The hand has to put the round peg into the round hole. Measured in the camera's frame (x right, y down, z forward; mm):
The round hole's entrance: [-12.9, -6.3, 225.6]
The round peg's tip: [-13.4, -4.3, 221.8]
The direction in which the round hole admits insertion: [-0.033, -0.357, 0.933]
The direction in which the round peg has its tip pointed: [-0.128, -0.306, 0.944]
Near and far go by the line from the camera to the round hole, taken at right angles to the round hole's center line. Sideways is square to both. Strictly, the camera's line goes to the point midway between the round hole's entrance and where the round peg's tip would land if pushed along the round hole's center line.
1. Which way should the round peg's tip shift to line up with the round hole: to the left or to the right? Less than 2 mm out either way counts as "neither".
neither
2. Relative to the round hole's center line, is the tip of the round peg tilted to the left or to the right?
left
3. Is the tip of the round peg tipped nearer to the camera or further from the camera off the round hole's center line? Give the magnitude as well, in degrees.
further, 3°
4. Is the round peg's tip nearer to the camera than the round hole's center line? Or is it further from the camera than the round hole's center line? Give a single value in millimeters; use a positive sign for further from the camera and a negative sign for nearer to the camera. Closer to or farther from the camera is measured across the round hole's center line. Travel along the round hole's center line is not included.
0.5
